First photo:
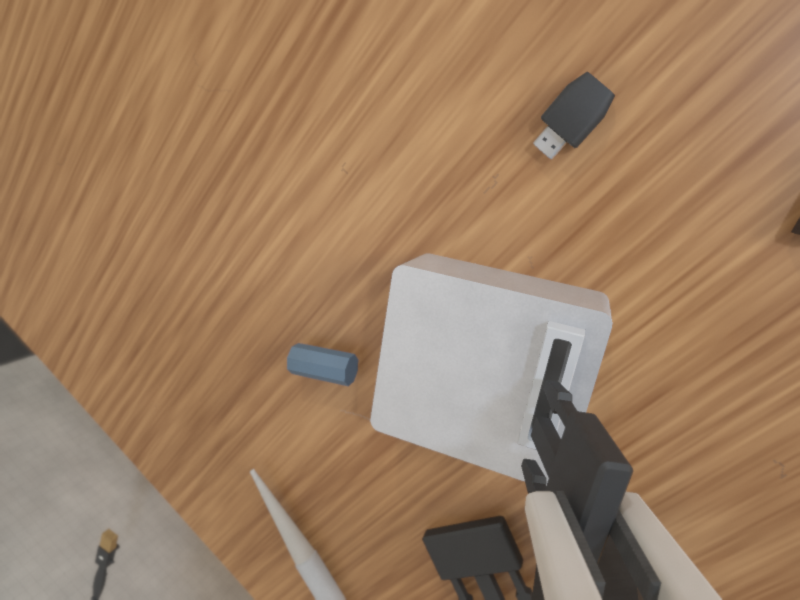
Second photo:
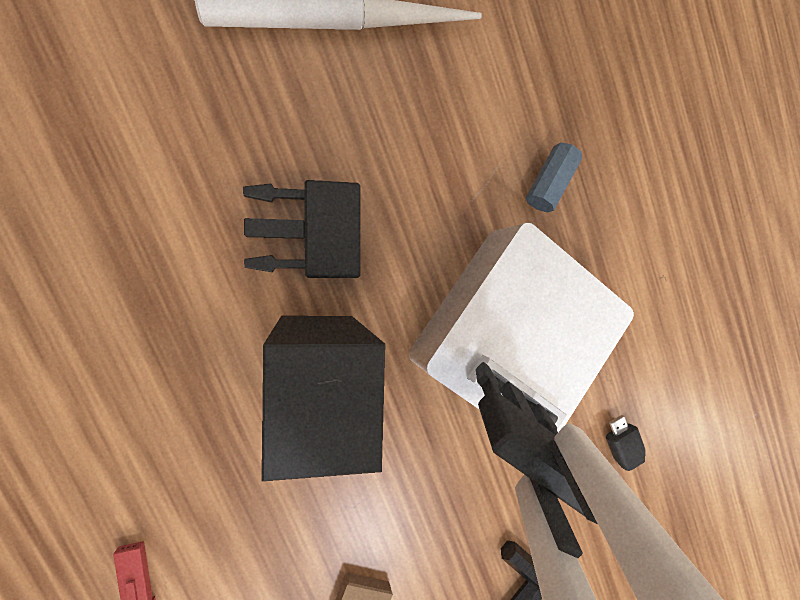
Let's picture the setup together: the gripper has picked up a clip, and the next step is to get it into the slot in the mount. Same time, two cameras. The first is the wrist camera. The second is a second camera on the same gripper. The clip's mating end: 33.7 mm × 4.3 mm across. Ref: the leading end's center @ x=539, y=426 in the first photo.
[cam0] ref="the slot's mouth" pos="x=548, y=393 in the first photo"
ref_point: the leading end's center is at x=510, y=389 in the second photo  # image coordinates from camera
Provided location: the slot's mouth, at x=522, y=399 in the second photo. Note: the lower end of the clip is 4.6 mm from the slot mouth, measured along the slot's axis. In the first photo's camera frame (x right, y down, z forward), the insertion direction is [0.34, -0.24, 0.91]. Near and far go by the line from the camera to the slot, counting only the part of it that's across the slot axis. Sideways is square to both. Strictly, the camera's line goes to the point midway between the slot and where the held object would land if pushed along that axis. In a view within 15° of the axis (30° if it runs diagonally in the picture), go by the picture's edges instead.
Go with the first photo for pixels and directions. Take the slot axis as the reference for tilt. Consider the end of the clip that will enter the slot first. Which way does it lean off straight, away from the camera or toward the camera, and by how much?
Toward the camera, 2°
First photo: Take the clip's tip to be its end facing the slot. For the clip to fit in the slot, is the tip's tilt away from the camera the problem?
No
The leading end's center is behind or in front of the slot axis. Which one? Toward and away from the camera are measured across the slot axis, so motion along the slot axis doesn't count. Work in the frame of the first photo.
Behind
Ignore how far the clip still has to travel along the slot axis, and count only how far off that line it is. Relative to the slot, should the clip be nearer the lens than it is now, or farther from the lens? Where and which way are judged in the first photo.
Nearer
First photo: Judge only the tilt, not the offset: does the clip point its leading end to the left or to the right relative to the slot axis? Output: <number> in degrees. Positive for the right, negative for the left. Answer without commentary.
-20
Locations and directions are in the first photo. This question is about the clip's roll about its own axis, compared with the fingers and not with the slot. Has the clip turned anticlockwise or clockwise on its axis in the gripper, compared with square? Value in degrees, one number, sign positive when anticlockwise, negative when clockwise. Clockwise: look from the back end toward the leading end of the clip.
-10
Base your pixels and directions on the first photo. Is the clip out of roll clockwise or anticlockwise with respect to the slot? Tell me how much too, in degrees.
Clockwise, 1 degree
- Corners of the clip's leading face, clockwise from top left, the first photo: x=546, y=379, x=560, y=382, x=534, y=469, x=520, y=467
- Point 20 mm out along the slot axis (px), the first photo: x=543, y=423
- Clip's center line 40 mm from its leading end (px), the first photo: x=587, y=525
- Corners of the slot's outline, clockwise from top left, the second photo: x=491, y=368, x=559, y=417, x=551, y=429, x=483, y=380
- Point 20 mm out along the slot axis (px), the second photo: x=554, y=417
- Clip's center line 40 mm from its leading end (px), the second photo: x=549, y=470
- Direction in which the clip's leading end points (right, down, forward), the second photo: [0.00, -0.33, 0.95]
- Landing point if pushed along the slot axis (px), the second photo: x=504, y=386
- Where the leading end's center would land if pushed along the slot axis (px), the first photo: x=541, y=419
